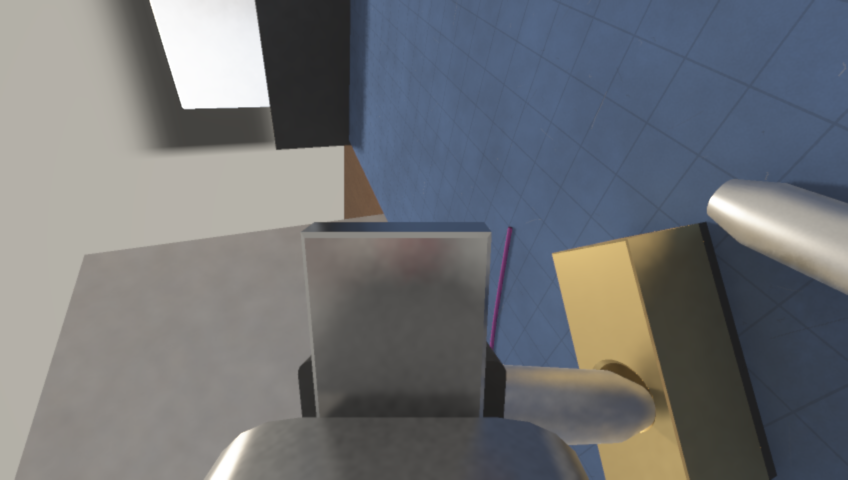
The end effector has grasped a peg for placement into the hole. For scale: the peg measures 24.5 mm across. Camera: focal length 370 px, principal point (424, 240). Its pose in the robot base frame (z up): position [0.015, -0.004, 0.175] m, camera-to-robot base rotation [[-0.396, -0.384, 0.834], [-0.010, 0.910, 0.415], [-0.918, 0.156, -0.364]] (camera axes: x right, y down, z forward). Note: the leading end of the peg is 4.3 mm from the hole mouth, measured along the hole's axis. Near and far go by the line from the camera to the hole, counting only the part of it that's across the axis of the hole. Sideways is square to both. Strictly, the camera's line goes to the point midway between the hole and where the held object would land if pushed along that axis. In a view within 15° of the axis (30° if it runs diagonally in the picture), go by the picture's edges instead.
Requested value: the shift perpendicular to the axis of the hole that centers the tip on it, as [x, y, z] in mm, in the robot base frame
[8.4, 4.6, 0.8]
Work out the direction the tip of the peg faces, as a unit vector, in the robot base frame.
[-0.13, 0.29, -0.95]
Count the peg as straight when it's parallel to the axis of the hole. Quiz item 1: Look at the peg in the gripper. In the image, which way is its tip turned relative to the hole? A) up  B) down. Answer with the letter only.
B
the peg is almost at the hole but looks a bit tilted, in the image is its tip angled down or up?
its tip is angled down.
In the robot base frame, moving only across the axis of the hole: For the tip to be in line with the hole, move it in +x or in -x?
+x
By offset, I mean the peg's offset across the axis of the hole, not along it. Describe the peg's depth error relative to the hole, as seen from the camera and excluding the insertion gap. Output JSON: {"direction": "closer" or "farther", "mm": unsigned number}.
{"direction": "closer", "mm": 7.9}
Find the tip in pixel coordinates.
(635, 405)
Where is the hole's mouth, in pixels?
(620, 395)
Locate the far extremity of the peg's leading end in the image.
(620, 412)
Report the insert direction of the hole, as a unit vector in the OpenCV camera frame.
[0.89, -0.14, 0.44]
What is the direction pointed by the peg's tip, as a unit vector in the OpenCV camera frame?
[0.92, 0.17, 0.36]
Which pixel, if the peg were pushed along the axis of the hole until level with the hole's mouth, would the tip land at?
(642, 401)
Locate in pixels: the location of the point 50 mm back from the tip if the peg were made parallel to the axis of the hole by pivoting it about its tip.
(537, 457)
